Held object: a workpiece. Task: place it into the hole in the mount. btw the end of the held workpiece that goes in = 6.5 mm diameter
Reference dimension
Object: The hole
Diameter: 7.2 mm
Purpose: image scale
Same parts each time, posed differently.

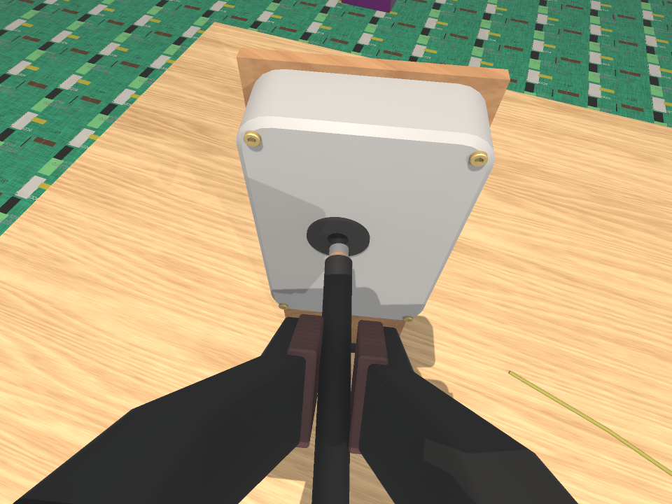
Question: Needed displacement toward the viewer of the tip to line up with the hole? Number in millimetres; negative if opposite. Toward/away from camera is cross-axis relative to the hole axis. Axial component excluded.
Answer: 1.9

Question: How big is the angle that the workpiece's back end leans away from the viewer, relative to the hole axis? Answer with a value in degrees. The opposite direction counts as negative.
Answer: 0

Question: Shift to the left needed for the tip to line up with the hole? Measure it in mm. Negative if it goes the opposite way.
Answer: 0.7
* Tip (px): [339, 248]
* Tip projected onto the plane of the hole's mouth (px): [339, 243]

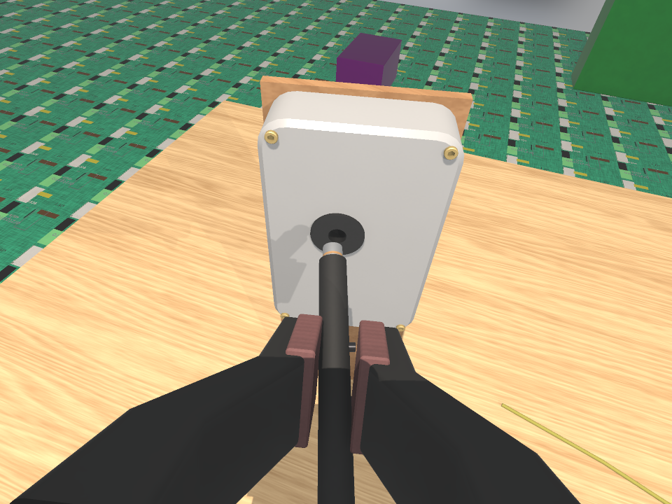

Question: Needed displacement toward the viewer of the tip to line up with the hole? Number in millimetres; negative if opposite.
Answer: -12.3

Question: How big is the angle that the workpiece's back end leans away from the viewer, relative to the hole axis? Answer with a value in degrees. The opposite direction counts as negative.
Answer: 12
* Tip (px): [332, 247]
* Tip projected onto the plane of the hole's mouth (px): [337, 211]

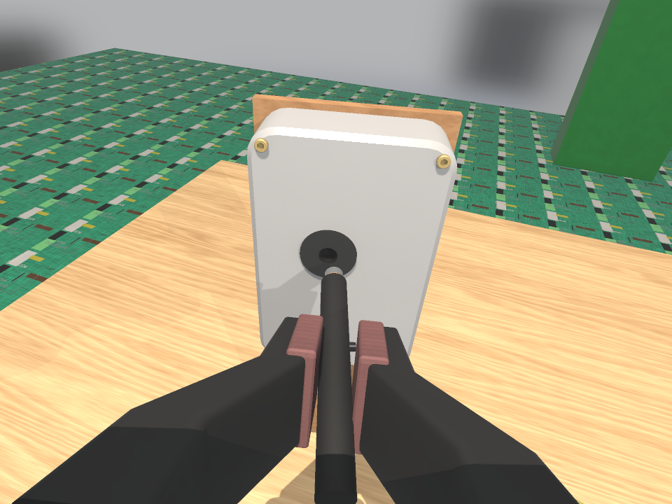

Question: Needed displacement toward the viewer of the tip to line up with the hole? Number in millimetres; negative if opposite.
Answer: 3.0

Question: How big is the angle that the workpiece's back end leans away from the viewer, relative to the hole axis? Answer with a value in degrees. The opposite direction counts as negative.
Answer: -1

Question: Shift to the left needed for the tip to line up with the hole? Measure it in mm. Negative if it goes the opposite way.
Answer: 3.0
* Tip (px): [333, 273]
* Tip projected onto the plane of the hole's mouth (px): [335, 263]

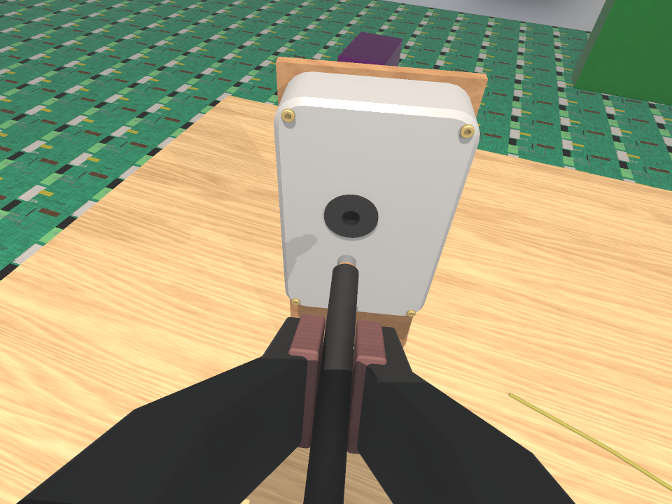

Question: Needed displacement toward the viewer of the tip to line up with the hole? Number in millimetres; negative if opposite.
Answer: 0.0

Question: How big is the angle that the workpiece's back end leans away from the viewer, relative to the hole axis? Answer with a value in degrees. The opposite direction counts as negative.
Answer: 0

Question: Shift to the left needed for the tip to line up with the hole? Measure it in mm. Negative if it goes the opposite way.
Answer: 0.0
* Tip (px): [346, 261]
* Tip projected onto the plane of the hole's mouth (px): [350, 218]

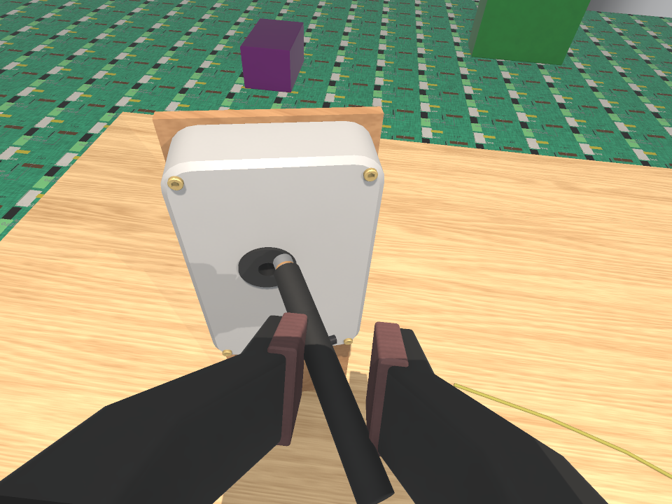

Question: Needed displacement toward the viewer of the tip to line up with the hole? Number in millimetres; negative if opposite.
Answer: -10.1

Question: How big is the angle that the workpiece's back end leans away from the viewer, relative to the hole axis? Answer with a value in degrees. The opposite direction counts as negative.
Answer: 1

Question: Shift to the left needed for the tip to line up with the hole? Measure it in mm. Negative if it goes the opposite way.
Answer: 5.1
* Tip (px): [282, 260]
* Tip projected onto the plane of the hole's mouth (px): [281, 250]

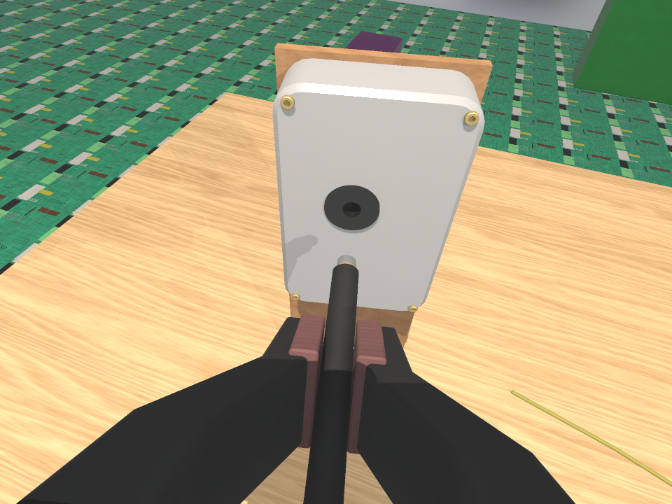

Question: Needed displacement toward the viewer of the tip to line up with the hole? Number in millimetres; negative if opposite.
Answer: 4.6

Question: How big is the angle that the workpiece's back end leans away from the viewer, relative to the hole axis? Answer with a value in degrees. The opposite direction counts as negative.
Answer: 0
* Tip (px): [346, 261]
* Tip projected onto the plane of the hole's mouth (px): [350, 219]

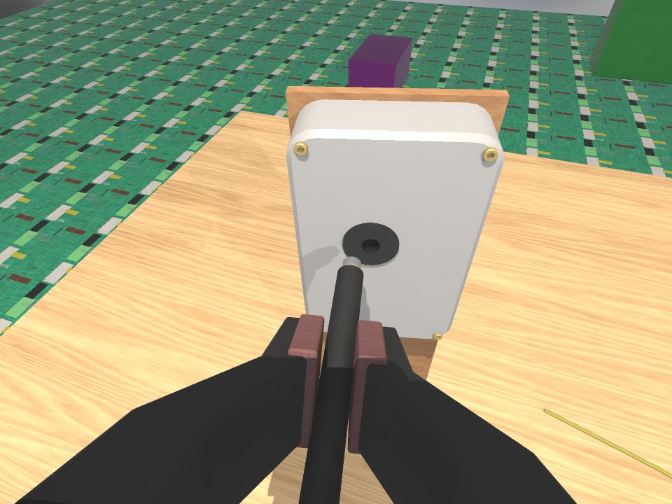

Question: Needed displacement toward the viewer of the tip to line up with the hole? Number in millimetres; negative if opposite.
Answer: -2.6

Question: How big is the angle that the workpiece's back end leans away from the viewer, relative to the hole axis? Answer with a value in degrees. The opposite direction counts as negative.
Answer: -1

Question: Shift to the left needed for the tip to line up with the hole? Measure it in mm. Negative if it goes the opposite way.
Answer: -6.3
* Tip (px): [352, 262]
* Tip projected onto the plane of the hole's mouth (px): [353, 240]
